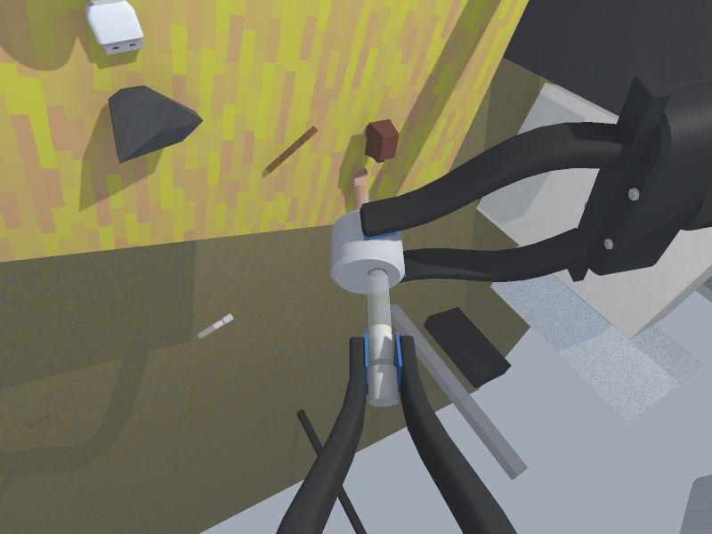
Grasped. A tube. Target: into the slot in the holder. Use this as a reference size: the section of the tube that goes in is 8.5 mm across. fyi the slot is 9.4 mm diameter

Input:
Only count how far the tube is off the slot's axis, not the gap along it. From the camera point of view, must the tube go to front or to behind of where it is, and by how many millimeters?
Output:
To behind, 15 mm
